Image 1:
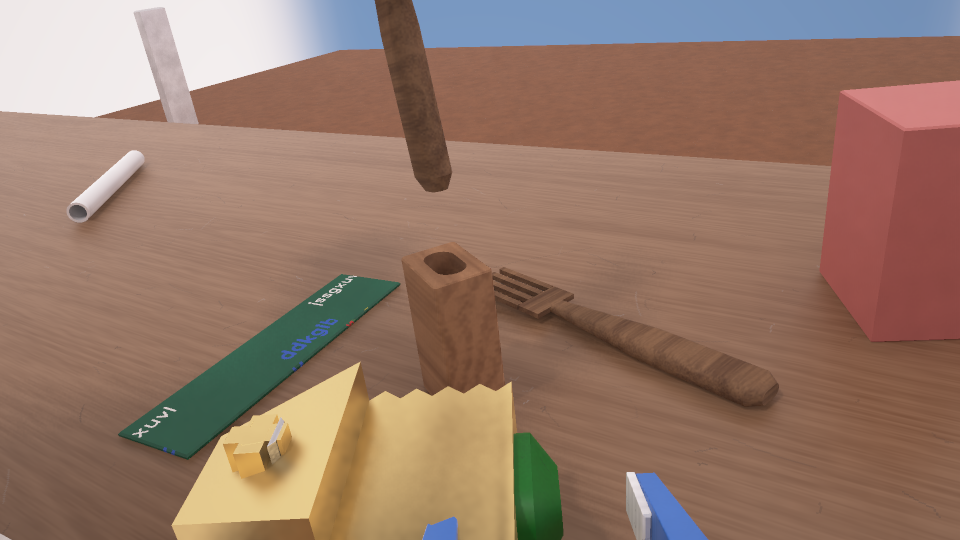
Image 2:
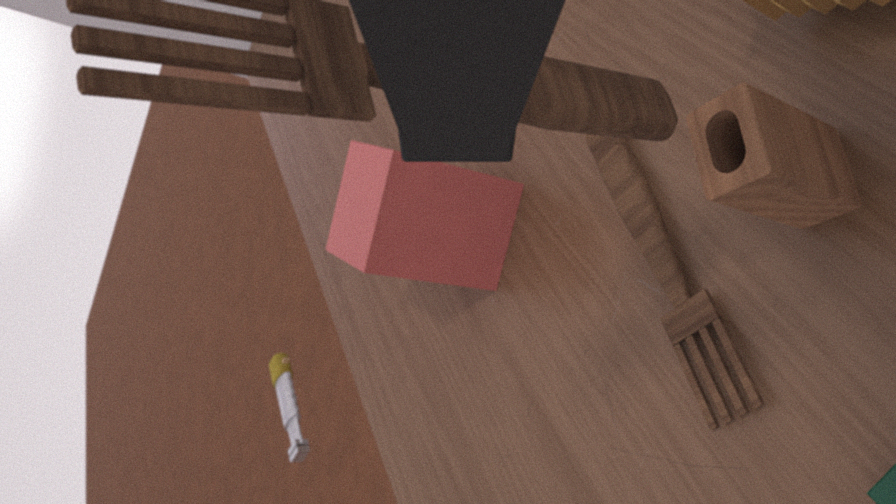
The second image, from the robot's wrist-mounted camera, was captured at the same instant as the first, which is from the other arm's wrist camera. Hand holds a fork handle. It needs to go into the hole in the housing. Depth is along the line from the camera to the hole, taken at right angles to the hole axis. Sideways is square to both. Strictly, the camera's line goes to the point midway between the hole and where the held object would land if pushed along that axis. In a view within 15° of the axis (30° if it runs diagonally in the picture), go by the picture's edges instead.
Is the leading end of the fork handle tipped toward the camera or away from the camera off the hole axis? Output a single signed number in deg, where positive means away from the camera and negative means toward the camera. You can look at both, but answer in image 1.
-10
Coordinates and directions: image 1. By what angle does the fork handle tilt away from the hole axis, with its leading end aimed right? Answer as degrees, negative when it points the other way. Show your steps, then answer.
Leading end at (436, 189)
30 mm back along its center line: (409, 73)
If it were straight, that would be at (419, 73)
The difference has a component of 9.8 px left
At about 4.06 px/mm, that's 9.8 / 4.06 = 2.4 mm
Its rear end leans asin(2.4 / 30) = 5° that way, so its leading end points right
=> +5
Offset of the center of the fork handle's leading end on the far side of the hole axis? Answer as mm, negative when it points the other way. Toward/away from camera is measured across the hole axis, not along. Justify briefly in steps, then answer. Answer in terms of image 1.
Image 1: leading end at (436, 189), hole at (444, 262)
Image 2: leading end at (666, 111), hole at (725, 141)
Let g be the gap along the axis, d the offset away from image 1's camera, and s the offset to the right in image 1
s ≈ 0.7 mm
In image 1 it looks 19.3 mm out along the axis: 0.91 g + 0.42 d = 19.3
In image 2 it looks -1.2 mm across the axis (down is positive): 0.91 d + 0.43 s = -1.2
Solving: g = 22.0 mm, d = -1.6 mm
=> -1.6
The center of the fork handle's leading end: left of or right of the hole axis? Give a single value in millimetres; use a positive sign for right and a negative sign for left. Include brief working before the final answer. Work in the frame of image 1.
Leading end at (436, 189), hole at (444, 262)
Gap along the axis ≈ 22.0 mm
Pushed straight in, it lands at (447, 265)
Its miss has a component of 2.7 px right
Scale that way ≈ 3.62 px/mm
Offset = 2.7 / 3.62 = 0.7 mm
=> +0.7
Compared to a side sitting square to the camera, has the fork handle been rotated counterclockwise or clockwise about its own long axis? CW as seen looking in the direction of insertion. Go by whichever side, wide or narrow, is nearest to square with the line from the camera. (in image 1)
counterclockwise
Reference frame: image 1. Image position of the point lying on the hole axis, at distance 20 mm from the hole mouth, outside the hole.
(434, 195)
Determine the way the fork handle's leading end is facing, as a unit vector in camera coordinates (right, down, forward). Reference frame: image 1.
[0.21, 0.94, 0.27]
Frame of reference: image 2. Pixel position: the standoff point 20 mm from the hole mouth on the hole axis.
(673, 120)
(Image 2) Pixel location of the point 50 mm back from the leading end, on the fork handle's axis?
(506, 86)
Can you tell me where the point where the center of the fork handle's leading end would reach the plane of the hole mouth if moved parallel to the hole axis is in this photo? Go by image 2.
(722, 135)
